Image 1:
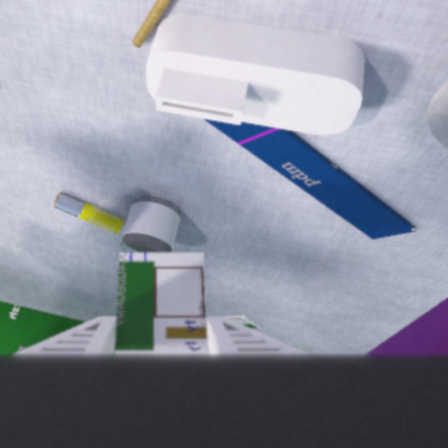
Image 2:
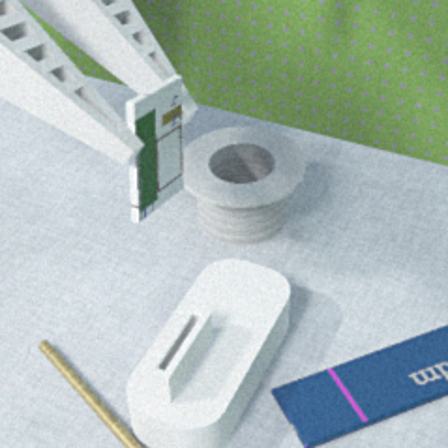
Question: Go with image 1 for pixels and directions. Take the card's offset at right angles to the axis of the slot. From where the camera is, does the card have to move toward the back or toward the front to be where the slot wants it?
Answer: back
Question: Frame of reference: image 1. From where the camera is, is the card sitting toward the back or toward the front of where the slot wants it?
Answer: front
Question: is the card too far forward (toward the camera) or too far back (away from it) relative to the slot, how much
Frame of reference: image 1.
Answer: too far forward, 2.9 mm
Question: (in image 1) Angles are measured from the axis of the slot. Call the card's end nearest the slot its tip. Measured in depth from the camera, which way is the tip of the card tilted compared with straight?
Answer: Away from the camera
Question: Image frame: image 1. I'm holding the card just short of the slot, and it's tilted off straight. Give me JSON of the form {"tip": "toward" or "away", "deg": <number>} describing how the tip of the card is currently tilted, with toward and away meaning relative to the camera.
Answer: {"tip": "away", "deg": 5.8}
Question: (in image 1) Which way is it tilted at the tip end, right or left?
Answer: left
